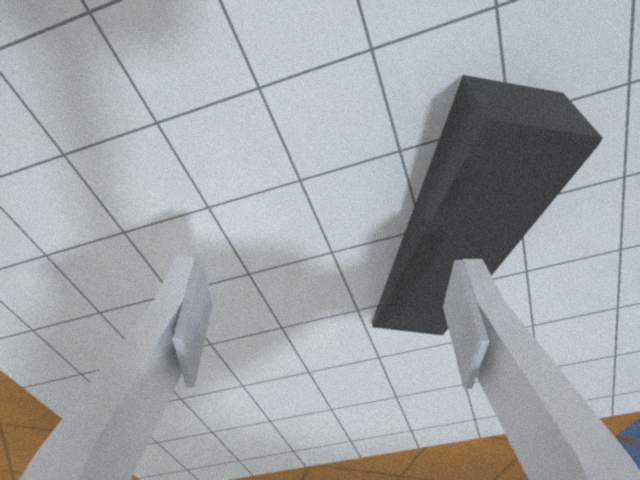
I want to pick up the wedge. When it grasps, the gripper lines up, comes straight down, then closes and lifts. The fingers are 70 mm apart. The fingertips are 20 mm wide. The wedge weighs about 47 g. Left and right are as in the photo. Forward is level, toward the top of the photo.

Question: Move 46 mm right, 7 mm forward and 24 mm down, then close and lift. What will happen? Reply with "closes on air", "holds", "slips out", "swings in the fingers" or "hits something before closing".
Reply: holds
